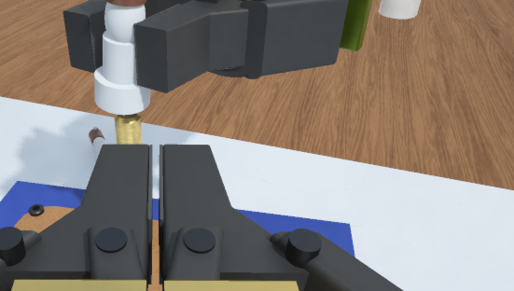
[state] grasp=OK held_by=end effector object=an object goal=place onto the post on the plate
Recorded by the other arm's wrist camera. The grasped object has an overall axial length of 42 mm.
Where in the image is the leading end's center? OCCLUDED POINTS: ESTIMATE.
[122, 100]
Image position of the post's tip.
[127, 114]
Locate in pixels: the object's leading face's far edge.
[121, 86]
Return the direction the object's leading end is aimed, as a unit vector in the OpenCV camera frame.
[-0.07, 0.78, 0.62]
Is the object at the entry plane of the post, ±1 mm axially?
No
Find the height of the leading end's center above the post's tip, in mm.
6 mm
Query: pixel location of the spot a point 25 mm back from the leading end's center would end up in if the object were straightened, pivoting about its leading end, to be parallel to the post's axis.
[115, 15]
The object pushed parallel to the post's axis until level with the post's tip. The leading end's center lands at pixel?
[124, 117]
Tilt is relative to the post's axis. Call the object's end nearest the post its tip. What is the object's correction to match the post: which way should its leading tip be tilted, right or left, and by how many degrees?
Right, 6 degrees
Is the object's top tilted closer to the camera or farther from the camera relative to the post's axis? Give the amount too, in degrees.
Closer, 5°
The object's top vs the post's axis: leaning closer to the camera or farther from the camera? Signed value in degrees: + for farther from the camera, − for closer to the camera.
-5
